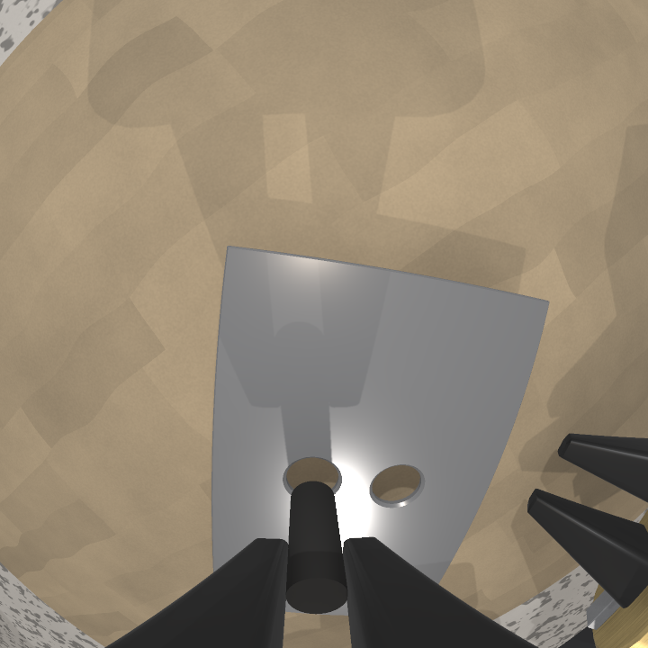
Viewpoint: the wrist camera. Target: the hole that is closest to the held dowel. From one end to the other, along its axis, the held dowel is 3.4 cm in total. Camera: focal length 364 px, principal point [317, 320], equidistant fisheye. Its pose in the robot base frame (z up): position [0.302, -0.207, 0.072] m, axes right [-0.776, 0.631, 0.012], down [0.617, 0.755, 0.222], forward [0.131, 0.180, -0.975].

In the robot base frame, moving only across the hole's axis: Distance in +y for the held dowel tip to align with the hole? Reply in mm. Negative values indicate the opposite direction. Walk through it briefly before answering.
Move right ≈ -0.1 mm, along [-0.77, 0.63, 0.00]
Move away from the camera ≈ -2.2 mm, along [0.63, 0.77, 0.00]
y: -0.1 × 0.63 + -2.2 × 0.77 = -1.8 mm
Answer: -1.8
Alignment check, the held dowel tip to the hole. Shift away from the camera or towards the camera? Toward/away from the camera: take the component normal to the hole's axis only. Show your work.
Tip at [312, 498], hole at [312, 480]
Gap along the axis ≈ 5.3 mm
Pushed straight in, it lands at [312, 486]
Its miss has a component of 6.0 px away from the camera
Scale that way ≈ 2.77 px/mm
Offset = 6.0 / 2.77 = 2.2 mm
Answer: Towards
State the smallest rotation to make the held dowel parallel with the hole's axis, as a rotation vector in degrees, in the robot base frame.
[-4, 5, 0]
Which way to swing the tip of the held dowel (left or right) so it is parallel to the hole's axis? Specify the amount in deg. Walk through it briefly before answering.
Tip at [312, 498]
30 mm back along its center line: [316, 581]
If it were straight, that would be at [313, 590]
The difference has a component of 3.2 px right
At about 5.1 px/mm, that's 3.2 / 5.1 = 0.6 mm
Its tail end leans asin(0.6 / 30) = 1° that way, so its tip points left
Answer: Right, 1°
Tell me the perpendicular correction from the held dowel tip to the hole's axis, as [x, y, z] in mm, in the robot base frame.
[-1.3, -1.7, 0.0]
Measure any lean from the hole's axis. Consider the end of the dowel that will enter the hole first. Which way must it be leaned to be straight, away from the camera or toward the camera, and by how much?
Toward the camera, 6°
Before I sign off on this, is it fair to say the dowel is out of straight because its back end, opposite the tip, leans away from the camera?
No
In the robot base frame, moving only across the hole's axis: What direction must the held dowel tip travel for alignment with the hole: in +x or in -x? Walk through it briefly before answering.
Move right ≈ -0.1 mm, along [-0.77, 0.63, 0.00]
Move away from the camera ≈ -2.2 mm, along [0.63, 0.77, 0.00]
x: -0.1 × -0.77 + -2.2 × 0.63 = -1.3 mm
Answer: -x
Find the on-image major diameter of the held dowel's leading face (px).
44 px
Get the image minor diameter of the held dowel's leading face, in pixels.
34 px
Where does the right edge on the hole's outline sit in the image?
[338, 480]
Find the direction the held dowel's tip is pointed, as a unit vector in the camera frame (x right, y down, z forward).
[-0.03, -0.12, 0.99]
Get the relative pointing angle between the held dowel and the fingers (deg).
8°
